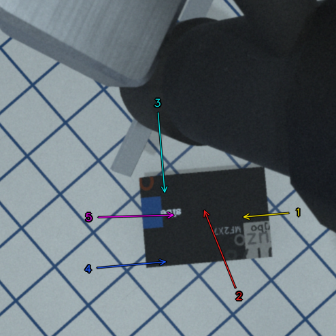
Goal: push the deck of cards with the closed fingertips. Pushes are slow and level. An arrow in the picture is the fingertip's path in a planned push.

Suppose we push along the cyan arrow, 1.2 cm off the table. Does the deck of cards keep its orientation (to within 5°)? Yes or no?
No
